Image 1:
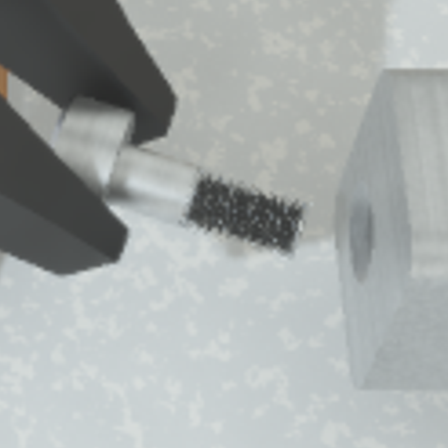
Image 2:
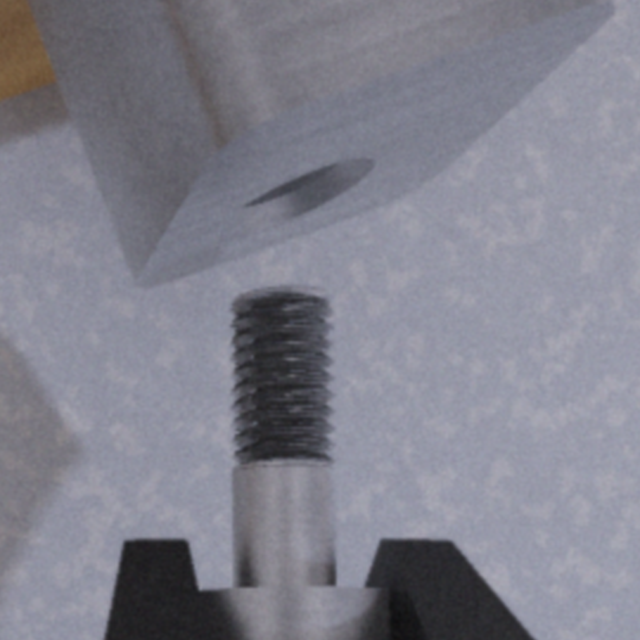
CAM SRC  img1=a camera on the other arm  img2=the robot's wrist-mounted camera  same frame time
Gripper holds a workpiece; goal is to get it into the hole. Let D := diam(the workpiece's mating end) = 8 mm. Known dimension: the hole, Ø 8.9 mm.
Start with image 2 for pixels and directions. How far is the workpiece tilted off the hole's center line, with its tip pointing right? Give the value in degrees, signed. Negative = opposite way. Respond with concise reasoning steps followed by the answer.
Tip at (281, 298)
20 mm back along its center line: (283, 556)
If it were straight, that would be at (373, 540)
The difference has a component of 87.7 px left
At about 13.53 px/mm, that's 87.7 / 13.53 = 6.5 mm
Its tail end leans asin(6.5 / 20) = 19° that way, so its tip points right
Answer: 19
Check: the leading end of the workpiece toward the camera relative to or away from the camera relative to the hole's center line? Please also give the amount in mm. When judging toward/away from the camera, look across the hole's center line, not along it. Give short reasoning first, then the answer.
Image 2: tip at (281, 298), hole at (294, 199)
Image 1: tip at (301, 232), hole at (361, 232)
Let g be the gap along the axis, d the offset away from image 2's camera, and s the offset to the right in image 2
s ≈ -3.5 mm
In image 2 it looks 6.5 mm out along the axis: 0.98 g + 0.22 d = 6.5
In image 1 it looks 0.1 mm across the axis (down is positive): 0.78 d + 0.63 s = 0.1
Solving: g = 6.0 mm, d = 3.0 mm
Answer: away, 3.0 mm
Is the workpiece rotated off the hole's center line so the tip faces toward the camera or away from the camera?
away
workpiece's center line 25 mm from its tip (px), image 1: (96, 167)
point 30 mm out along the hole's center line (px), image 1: (99, 228)
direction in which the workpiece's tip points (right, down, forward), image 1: [0.93, 0.30, -0.20]
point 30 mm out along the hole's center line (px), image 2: (439, 576)
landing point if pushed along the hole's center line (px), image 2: (253, 227)
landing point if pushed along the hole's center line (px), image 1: (352, 233)
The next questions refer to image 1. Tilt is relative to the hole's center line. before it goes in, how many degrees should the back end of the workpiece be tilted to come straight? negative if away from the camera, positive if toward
+11°
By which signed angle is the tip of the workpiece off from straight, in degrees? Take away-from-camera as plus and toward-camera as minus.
-11°
